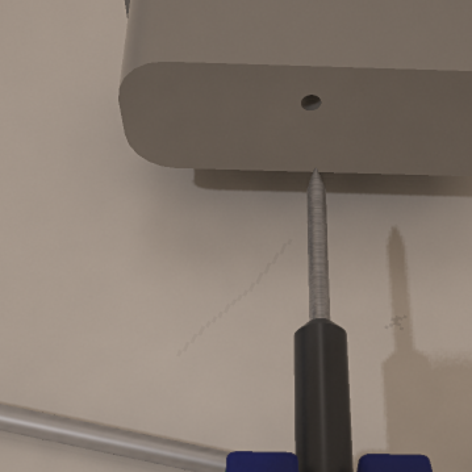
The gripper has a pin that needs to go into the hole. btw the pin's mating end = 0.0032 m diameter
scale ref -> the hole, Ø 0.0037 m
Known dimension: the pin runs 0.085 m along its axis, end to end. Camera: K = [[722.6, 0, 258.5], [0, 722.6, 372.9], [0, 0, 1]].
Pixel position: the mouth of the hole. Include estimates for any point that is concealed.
(311, 102)
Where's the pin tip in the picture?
(315, 168)
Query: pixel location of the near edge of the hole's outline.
(310, 94)
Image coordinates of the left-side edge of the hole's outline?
(300, 103)
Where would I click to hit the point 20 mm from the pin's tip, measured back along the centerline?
(318, 268)
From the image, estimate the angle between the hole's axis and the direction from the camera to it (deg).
44 degrees
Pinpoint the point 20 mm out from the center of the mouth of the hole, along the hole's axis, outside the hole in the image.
(313, 189)
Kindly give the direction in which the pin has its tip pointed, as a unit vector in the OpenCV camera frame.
[0.01, -0.90, 0.43]
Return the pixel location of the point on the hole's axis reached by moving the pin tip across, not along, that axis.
(313, 178)
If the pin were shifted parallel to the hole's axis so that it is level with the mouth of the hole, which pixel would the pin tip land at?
(313, 91)
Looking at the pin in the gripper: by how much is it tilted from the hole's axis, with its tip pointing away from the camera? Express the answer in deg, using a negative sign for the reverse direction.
0
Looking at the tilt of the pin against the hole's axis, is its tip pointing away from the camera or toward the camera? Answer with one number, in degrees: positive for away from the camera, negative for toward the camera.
0
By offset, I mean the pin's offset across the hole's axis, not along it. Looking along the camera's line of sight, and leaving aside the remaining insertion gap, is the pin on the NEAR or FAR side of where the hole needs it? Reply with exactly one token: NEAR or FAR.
NEAR
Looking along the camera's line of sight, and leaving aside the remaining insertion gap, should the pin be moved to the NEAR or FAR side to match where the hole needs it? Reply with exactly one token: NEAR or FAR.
FAR
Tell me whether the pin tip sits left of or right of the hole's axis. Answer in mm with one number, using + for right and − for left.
0.4
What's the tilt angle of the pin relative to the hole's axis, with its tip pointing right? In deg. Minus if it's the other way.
0
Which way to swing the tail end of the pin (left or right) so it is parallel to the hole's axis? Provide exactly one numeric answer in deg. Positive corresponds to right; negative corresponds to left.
0
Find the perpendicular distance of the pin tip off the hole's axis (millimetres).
2.6 mm
